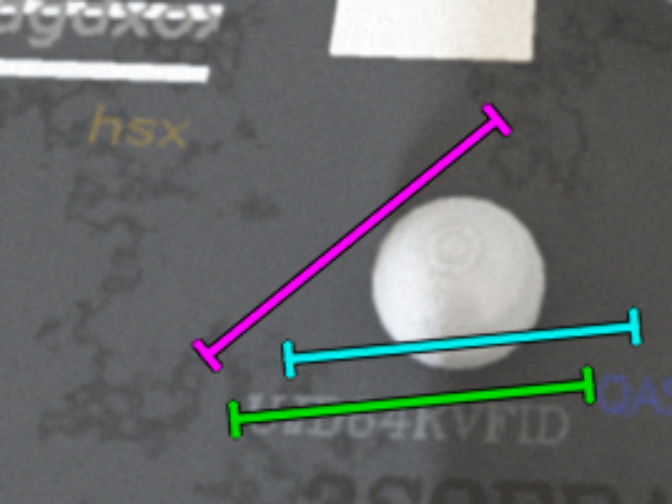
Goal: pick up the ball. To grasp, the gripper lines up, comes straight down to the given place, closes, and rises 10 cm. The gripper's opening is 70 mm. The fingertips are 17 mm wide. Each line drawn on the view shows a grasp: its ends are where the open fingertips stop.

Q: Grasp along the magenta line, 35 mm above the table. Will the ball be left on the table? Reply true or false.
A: true
